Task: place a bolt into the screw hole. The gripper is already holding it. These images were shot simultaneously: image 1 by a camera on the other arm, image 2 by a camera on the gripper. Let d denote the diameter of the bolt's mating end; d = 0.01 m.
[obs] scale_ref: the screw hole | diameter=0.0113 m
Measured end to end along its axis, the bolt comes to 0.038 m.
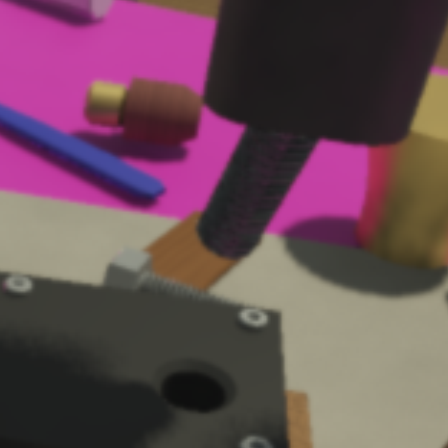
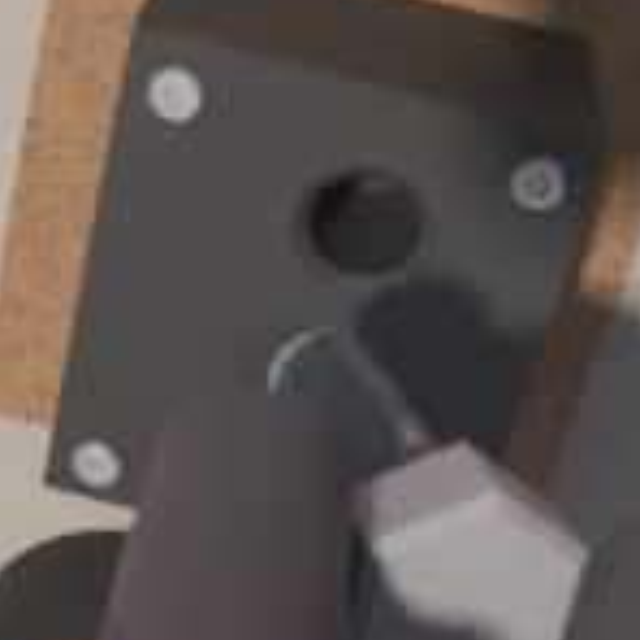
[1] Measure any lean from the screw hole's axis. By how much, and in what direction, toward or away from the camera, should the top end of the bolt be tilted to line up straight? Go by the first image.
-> 15° away from the camera
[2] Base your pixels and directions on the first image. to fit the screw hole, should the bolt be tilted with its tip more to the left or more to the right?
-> right
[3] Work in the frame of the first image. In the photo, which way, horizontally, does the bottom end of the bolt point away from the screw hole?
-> Left
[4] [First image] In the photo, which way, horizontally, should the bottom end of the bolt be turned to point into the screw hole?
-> Right
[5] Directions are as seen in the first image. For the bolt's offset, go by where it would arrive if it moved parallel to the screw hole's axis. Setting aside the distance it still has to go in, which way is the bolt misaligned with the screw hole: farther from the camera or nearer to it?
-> Farther
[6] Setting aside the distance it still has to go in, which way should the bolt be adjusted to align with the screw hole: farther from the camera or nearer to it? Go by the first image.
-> Nearer
